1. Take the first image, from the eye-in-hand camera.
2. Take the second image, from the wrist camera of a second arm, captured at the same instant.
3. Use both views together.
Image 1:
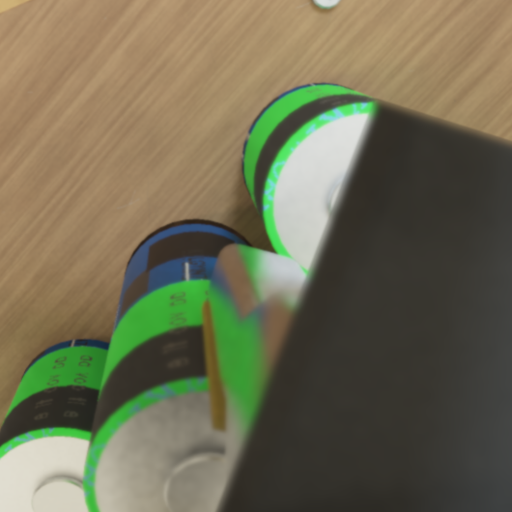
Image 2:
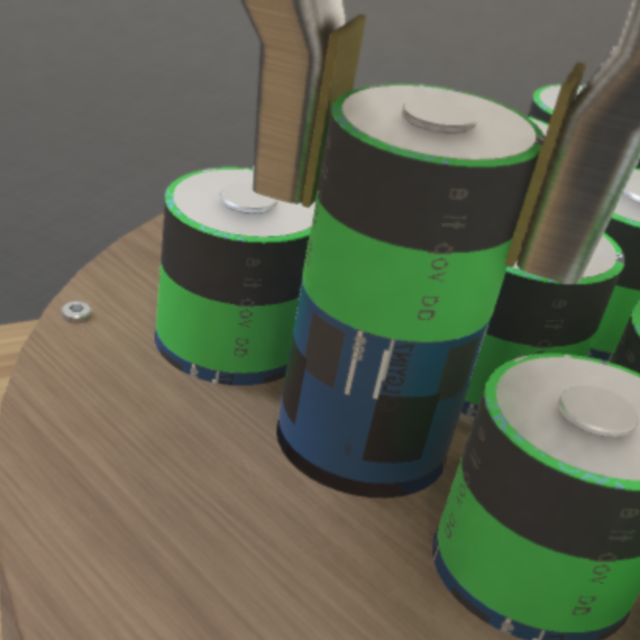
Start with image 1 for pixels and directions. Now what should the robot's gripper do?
It's lined up and straight, so push it straight in.

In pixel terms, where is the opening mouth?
[194, 286]

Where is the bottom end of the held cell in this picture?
[194, 291]

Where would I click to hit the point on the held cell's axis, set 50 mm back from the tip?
[204, 432]

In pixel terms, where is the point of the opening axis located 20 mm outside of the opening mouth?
[197, 327]

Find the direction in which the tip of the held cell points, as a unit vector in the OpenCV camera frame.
[-0.04, -0.31, 0.95]

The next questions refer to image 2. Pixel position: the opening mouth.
[361, 440]

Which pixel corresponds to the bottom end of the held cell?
[363, 427]

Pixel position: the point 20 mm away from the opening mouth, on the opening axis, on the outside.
[381, 355]

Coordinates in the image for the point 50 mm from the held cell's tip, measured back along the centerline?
[422, 186]

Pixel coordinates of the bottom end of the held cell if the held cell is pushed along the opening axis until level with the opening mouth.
[360, 440]

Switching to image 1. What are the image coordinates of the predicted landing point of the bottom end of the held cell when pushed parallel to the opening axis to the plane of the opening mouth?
[194, 285]
